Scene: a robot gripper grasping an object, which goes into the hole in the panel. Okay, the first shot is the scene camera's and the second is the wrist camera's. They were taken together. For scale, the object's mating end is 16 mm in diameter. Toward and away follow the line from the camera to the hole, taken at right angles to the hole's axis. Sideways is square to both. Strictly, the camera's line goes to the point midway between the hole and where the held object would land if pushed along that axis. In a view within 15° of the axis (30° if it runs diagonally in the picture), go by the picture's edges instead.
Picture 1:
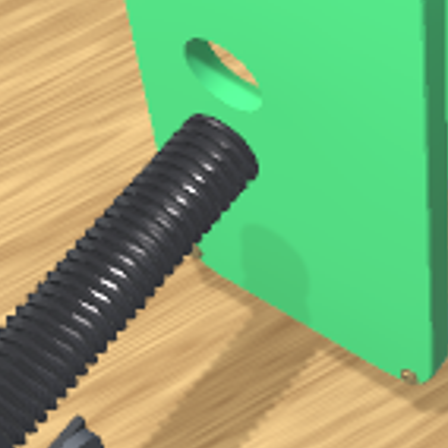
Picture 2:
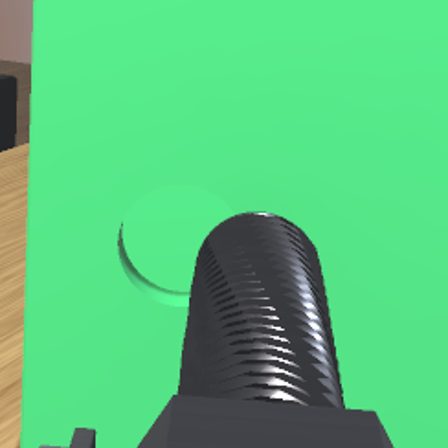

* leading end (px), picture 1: (224, 145)
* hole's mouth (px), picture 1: (222, 75)
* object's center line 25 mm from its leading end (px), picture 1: (134, 247)
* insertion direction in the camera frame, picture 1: [0.55, -0.71, 0.44]
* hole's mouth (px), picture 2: (180, 246)
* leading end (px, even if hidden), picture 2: (257, 270)
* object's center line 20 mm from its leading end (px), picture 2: (258, 328)
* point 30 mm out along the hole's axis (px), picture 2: (167, 326)
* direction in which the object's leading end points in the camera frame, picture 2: [0.10, -0.16, 0.98]
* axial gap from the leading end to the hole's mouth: 13 mm
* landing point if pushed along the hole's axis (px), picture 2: (256, 239)
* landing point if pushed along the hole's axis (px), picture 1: (268, 95)
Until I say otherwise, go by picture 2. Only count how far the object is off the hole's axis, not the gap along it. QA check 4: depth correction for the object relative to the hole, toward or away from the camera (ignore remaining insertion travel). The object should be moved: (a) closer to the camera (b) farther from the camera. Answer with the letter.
b
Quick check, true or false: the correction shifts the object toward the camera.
False
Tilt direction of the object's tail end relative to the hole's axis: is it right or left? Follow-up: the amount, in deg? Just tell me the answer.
0.0°
